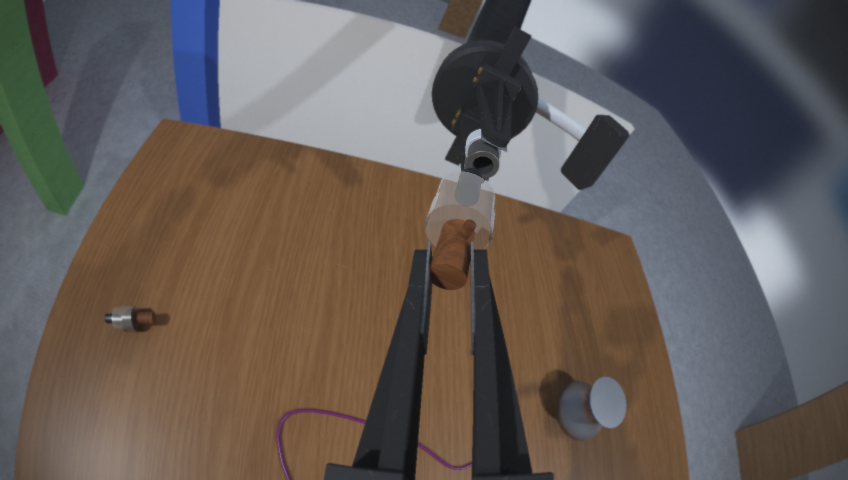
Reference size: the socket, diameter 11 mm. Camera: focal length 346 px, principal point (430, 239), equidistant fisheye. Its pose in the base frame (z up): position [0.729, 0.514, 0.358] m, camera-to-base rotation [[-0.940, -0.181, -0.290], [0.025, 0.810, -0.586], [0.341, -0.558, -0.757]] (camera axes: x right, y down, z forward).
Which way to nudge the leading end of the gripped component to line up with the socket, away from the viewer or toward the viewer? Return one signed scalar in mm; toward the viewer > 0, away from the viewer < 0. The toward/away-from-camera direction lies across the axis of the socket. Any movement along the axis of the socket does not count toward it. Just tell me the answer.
-5.5
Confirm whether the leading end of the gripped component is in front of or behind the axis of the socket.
in front
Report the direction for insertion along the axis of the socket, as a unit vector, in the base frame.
[-0.21, -0.97, -0.11]
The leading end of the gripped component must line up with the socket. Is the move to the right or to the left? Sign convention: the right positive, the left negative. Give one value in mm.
5.5
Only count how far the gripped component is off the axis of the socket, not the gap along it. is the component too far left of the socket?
yes
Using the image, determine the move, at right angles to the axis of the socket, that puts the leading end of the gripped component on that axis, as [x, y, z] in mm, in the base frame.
[-7.0, 1.9, -2.9]
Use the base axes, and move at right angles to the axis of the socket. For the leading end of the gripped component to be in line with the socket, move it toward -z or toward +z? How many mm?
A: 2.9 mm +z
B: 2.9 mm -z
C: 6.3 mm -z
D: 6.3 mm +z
B
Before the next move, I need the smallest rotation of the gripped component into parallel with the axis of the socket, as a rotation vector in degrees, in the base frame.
[1, -1, 4]
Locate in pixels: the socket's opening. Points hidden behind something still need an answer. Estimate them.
(482, 165)
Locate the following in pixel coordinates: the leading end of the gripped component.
(471, 177)
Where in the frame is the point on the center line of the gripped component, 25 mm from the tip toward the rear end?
(463, 209)
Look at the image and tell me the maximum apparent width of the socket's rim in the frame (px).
21 px
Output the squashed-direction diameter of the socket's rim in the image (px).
18 px
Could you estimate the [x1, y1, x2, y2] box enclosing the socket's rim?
[472, 156, 493, 174]
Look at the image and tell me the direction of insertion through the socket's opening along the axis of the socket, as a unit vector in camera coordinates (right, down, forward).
[0.14, -0.69, 0.71]
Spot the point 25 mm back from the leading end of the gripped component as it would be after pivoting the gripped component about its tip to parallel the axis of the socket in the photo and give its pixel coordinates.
(467, 210)
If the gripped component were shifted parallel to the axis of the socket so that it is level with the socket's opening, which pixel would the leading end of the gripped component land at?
(472, 155)
